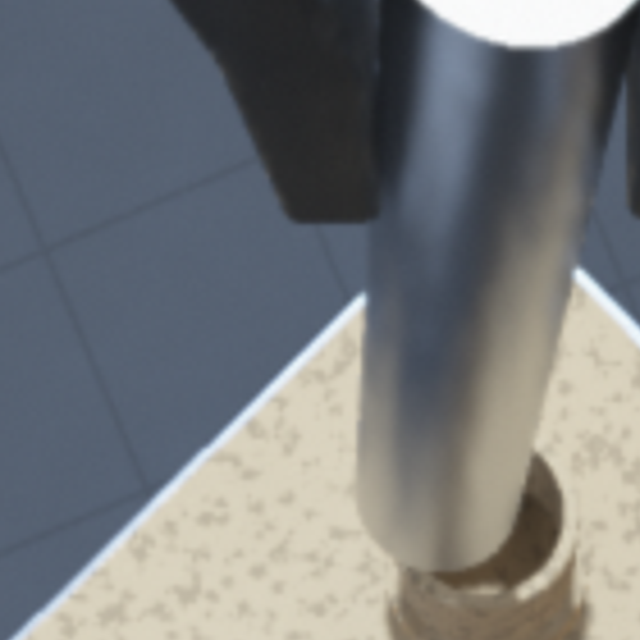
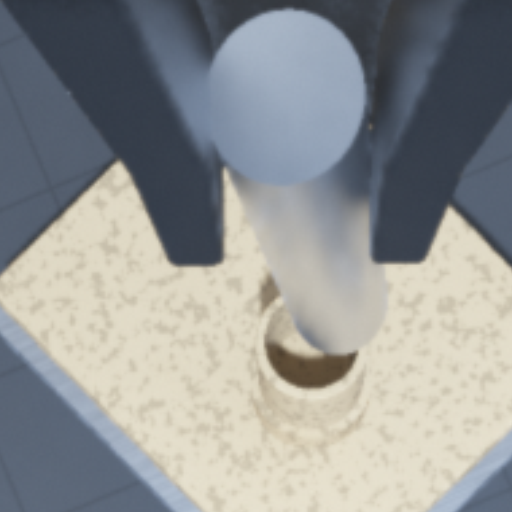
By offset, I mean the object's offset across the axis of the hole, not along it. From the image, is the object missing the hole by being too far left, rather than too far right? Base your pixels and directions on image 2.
No
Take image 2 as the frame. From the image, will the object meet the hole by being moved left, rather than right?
Yes
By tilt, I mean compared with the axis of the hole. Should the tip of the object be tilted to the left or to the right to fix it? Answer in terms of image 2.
The tip should be tilted to the left.
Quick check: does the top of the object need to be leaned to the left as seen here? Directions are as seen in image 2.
No.
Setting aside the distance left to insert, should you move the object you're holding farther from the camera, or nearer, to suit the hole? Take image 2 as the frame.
Nearer
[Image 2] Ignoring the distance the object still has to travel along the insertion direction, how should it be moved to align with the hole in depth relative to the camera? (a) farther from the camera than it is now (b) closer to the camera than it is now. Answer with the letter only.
b
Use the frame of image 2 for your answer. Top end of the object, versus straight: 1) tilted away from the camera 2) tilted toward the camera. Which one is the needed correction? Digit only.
1
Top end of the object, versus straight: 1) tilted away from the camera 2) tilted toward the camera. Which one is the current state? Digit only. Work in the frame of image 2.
2
